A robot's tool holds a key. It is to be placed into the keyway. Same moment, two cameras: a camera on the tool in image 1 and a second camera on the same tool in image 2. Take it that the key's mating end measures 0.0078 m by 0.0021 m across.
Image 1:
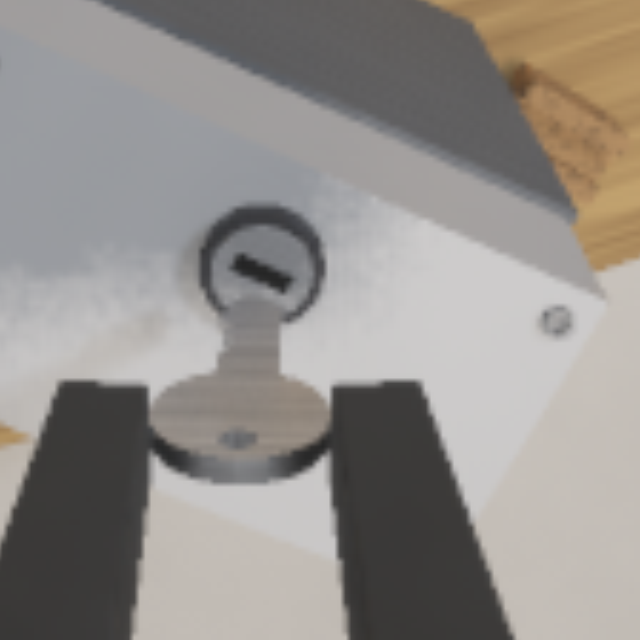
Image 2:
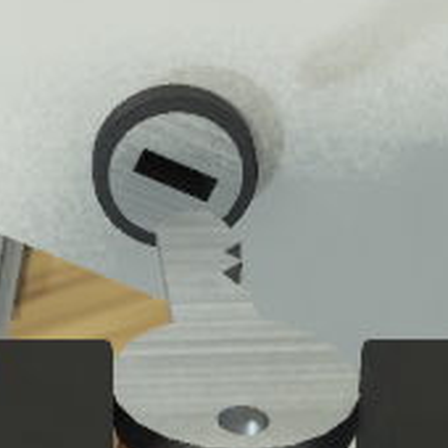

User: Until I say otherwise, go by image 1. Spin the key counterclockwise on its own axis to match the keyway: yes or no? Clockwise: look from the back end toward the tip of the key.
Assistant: No

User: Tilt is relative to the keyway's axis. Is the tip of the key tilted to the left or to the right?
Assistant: The tip is tilted to the right.

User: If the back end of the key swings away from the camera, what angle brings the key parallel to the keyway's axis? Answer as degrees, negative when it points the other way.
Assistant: 0

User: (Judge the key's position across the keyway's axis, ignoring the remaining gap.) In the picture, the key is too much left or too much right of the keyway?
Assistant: Too much left

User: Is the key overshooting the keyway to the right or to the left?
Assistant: left

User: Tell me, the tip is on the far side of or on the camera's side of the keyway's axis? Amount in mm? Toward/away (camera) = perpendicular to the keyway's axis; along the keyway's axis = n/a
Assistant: 0 mm

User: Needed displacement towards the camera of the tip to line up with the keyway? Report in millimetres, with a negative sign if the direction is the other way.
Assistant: 0

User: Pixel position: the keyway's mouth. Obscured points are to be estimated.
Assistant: x=261, y=273

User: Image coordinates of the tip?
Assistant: x=252, y=303

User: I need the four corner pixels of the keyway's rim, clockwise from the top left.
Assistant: x=237, y=251, x=294, y=277, x=285, y=294, x=228, y=269

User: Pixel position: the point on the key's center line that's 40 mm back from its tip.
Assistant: x=235, y=465

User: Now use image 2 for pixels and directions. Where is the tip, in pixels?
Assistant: x=194, y=219

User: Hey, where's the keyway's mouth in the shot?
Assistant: x=175, y=175

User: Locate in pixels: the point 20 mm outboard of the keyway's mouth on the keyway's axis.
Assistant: x=189, y=265

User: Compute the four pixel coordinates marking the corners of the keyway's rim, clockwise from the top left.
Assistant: x=144, y=147, x=218, y=179, x=206, y=202, x=132, y=171

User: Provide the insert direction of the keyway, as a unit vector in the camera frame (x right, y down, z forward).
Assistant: [-0.02, -0.33, 0.94]

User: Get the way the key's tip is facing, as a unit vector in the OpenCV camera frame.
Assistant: [-0.05, -0.34, 0.94]

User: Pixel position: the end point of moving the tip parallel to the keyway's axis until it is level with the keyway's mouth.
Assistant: x=187, y=176

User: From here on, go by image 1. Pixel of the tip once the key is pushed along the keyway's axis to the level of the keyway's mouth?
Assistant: x=253, y=272
